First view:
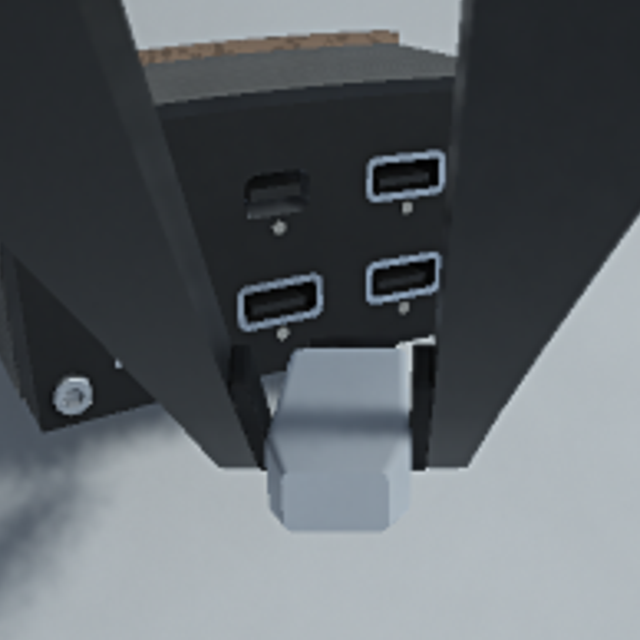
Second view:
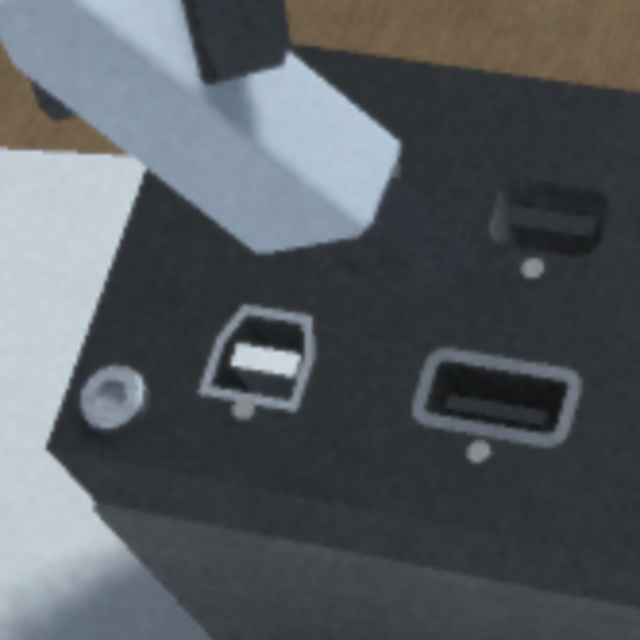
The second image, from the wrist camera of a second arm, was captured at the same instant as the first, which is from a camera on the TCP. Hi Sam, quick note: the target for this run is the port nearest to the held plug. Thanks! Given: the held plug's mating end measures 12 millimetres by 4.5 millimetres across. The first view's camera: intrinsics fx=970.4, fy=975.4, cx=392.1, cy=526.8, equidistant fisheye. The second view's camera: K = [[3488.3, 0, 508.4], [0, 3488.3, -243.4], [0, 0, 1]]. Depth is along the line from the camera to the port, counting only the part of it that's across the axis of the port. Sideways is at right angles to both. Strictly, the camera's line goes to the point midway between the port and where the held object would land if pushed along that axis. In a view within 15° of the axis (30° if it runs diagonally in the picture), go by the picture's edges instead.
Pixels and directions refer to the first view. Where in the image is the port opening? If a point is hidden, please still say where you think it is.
[280, 302]
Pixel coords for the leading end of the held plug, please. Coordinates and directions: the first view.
[352, 351]
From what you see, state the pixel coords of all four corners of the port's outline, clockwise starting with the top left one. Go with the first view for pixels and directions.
[243, 294], [315, 279], [316, 309], [245, 324]
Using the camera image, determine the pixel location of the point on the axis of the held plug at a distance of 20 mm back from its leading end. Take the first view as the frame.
[346, 403]
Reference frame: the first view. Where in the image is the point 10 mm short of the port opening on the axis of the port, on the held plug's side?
[308, 322]
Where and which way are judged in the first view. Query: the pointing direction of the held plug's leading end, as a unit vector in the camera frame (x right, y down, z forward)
[0.00, -0.48, 0.88]
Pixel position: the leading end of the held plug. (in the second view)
[427, 277]
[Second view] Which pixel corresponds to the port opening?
[496, 397]
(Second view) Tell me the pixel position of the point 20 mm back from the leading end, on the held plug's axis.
[264, 147]
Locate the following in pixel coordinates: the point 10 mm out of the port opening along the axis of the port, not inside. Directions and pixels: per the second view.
[467, 352]
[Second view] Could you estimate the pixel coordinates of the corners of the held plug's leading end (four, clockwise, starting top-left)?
[390, 263], [483, 247], [465, 292], [372, 307]
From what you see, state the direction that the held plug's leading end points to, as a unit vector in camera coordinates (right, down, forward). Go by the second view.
[0.66, 0.60, 0.45]
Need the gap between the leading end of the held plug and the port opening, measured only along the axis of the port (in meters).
0.024 m
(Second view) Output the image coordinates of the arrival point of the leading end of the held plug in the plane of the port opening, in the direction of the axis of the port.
[498, 390]
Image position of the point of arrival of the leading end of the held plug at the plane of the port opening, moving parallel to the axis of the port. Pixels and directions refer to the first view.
[280, 297]
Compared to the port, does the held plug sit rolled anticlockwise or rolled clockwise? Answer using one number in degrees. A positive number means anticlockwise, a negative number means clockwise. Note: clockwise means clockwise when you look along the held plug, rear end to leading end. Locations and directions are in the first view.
0
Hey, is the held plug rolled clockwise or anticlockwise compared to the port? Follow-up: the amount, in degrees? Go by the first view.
0°
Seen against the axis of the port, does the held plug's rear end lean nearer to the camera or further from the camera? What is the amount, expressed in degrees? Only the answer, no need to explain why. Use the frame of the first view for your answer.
nearer, 28°
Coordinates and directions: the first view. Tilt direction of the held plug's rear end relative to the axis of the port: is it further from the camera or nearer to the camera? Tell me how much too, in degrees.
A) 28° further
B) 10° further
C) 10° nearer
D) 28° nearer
D
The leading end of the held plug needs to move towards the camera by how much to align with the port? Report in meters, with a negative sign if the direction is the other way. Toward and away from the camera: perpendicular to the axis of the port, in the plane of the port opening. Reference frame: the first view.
0.000
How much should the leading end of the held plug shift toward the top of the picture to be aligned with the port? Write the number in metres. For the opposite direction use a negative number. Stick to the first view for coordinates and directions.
-0.001
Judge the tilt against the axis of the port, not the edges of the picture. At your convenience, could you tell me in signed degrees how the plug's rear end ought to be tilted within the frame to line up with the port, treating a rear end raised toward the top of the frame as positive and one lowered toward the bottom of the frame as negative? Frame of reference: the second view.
-14°
